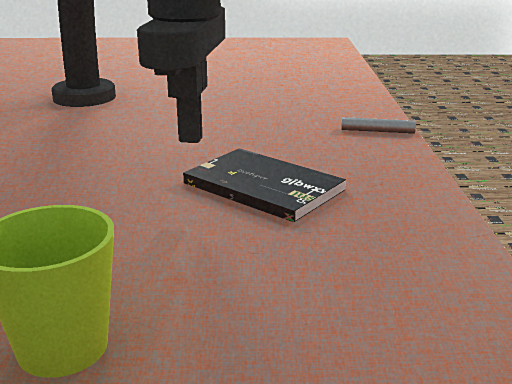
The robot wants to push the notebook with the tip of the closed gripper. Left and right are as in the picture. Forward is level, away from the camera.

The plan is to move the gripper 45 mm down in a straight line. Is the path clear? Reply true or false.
true
